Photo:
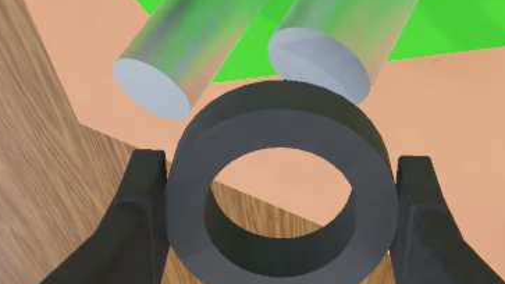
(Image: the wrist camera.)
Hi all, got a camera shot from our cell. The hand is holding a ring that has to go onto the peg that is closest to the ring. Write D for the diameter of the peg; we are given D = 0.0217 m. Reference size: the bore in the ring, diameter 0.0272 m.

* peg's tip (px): (318, 69)
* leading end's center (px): (281, 179)
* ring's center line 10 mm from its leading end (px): (280, 208)
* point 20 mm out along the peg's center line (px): (271, 148)
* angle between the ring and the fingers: 0°
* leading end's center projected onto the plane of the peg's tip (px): (323, 105)

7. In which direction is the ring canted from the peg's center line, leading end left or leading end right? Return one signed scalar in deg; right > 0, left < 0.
-13

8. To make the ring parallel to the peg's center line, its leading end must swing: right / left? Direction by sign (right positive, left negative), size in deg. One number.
13

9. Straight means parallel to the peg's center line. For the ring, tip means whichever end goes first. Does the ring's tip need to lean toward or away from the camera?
It needs to lean toward the camera.

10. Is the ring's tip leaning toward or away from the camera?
It's leaning away from the camera.

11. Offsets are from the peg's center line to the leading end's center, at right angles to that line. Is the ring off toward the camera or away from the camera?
away from the camera

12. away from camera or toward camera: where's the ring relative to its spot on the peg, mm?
away from camera, 10.3 mm
